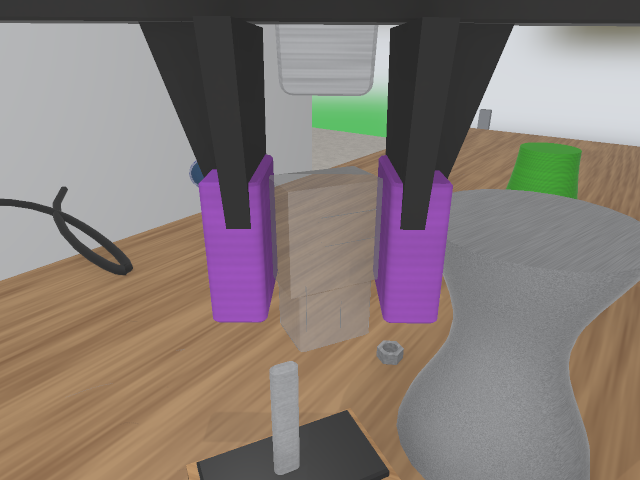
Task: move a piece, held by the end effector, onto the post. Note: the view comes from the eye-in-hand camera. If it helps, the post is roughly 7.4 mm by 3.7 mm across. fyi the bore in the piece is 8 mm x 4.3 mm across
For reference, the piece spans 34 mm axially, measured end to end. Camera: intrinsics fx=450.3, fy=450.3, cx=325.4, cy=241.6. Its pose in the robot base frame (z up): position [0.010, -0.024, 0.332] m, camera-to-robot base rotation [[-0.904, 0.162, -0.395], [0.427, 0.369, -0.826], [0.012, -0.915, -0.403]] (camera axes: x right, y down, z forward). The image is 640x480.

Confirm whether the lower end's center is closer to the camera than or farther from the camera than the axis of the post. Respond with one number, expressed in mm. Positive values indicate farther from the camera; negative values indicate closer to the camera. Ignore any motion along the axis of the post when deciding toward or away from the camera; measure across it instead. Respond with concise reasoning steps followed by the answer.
Lower end at (323, 328), post at (283, 365)
Gap along the axis ≈ 15.9 mm
Pushed straight on, it lands at (323, 384)
Its miss has a component of 20.7 px closer to the camera
Scale that way ≈ 2.76 px/mm
Offset = 20.7 / 2.76 = 7.5 mm
Final answer: -7.5
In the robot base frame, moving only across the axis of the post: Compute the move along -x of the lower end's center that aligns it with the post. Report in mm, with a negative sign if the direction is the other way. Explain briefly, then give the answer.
Move right ≈ -9.5 mm, along [-0.93, 0.38, 0.00]
Move farther from the camera ≈ 7.5 mm, along [-0.38, -0.93, 0.00]
x: -9.5 × -0.93 + 7.5 × -0.38 = 6.0 mm
Final answer: -6.0
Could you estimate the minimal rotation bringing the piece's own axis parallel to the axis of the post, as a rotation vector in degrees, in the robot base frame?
[-1, 0, 0]
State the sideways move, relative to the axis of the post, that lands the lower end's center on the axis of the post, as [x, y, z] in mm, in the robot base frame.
[6.0, -10.5, 0.0]
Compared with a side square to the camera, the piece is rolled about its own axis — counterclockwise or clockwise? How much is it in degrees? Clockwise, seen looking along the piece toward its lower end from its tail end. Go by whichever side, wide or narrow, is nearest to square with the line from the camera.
26° counterclockwise
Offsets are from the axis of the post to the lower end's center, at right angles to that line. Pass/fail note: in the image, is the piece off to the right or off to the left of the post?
Off to the right
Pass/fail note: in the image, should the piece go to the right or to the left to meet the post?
To the left
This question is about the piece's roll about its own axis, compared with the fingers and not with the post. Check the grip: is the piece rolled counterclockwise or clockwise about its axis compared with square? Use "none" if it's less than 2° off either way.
counterclockwise
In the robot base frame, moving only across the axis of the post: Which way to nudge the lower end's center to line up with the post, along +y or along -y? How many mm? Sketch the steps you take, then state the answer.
Move right ≈ -9.5 mm, along [-0.93, 0.38, 0.00]
Move farther from the camera ≈ 7.5 mm, along [-0.38, -0.93, 0.00]
y: -9.5 × 0.38 + 7.5 × -0.93 = -10.6 mm
Final answer: 10.6 mm -y
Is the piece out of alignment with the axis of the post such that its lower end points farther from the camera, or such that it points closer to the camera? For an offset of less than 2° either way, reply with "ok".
ok
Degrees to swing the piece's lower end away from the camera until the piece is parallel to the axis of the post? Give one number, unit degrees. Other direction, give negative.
+1
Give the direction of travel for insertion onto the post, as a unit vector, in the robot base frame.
[0.00, 0.00, -1.00]
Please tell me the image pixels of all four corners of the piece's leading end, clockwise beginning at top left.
(279, 322), (343, 306), (370, 334), (300, 354)
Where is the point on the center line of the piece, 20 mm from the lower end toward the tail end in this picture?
(323, 245)
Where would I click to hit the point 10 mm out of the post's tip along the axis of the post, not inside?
(282, 331)
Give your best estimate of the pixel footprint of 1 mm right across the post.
4.0
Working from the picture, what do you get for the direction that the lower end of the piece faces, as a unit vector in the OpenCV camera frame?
[0.00, 0.92, 0.39]
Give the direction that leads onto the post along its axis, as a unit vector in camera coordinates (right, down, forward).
[-0.01, 0.92, 0.40]
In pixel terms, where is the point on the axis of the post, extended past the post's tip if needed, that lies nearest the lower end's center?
(281, 310)
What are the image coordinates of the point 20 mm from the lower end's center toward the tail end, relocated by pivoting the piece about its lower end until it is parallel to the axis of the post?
(324, 246)
